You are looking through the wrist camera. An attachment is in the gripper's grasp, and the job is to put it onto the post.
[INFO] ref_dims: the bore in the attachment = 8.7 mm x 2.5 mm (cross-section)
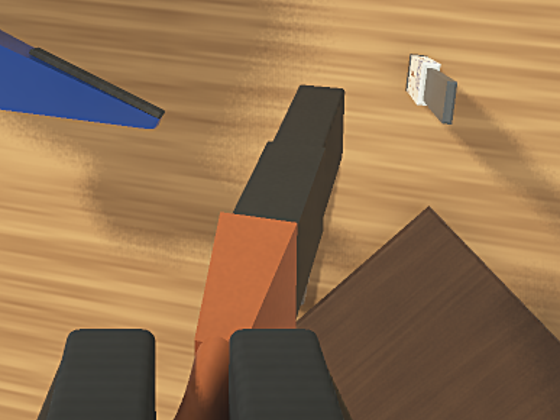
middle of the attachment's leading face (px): (321,121)
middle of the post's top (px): (449,103)
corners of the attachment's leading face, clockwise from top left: (299,83), (345,88), (342,158), (298,153)
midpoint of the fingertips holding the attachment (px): (192,413)
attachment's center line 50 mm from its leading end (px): (260,277)
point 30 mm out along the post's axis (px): (470,121)
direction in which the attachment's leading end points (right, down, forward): [0.32, -0.38, 0.87]

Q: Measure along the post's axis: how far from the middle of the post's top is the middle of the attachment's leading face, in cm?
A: Hard to tell from nearly end-on: roughly 0.00 to 0.50 cm. A look from the side would settle it.
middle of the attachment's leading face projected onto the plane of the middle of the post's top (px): (321,119)

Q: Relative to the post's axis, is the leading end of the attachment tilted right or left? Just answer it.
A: right

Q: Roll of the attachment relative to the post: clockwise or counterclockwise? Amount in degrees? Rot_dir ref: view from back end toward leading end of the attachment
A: counterclockwise, 3.5 degrees

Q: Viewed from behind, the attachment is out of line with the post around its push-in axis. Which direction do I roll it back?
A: Clockwise

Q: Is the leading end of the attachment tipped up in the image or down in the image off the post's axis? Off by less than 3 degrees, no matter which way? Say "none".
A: up

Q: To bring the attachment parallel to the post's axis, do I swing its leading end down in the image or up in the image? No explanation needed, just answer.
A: down

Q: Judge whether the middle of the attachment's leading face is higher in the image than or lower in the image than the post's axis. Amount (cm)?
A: lower, 0.37 cm

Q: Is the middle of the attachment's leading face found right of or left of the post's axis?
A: left

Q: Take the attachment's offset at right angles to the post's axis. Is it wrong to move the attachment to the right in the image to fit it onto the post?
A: No

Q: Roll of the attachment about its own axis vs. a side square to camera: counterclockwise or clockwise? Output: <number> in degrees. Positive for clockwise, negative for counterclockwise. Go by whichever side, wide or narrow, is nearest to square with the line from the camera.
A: -17.4
